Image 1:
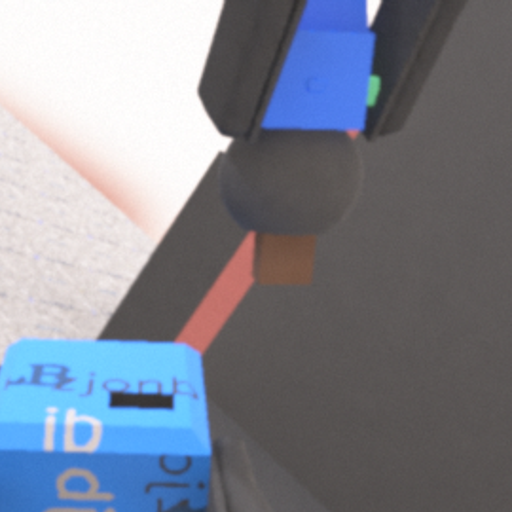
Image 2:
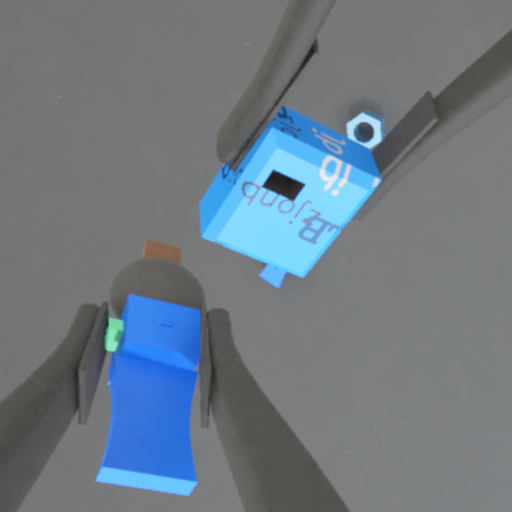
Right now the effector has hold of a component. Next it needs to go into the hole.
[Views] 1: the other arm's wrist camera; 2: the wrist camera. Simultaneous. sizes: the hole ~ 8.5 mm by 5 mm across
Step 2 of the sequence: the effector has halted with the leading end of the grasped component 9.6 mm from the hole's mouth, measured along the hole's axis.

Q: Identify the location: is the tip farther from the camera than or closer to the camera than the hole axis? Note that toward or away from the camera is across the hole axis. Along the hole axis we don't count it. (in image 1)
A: farther

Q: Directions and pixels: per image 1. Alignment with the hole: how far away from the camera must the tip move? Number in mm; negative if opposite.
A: -22.4

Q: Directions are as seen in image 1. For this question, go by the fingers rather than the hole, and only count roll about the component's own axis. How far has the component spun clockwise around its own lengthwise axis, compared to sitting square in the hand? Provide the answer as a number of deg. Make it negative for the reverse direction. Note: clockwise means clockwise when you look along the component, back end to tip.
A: 15.8

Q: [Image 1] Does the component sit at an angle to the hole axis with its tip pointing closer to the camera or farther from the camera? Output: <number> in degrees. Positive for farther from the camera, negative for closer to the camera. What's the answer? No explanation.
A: -5.2

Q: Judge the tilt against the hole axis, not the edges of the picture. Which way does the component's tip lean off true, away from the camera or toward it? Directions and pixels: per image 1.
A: Toward

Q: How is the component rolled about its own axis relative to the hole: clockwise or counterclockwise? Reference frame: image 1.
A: counterclockwise

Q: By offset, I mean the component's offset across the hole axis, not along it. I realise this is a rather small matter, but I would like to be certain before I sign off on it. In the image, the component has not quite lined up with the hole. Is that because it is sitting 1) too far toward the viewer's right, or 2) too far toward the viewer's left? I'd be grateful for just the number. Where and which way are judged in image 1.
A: 1

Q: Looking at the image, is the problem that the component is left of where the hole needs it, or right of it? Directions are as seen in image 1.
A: It's right of it.
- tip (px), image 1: [280, 281]
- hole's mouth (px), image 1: [141, 400]
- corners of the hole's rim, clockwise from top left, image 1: [109, 391], [174, 393], [174, 410], [108, 408]
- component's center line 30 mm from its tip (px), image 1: [301, 54]
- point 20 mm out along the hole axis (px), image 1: [146, 249]
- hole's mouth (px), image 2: [283, 185]
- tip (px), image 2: [161, 250]
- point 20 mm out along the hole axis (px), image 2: [295, 242]
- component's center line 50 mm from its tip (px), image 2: [148, 451]
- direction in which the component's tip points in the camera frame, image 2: [0.00, -0.77, 0.64]
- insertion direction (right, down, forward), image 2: [-0.05, -0.71, 0.70]
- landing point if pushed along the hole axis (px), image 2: [161, 223]
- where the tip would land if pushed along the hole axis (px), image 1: [274, 343]
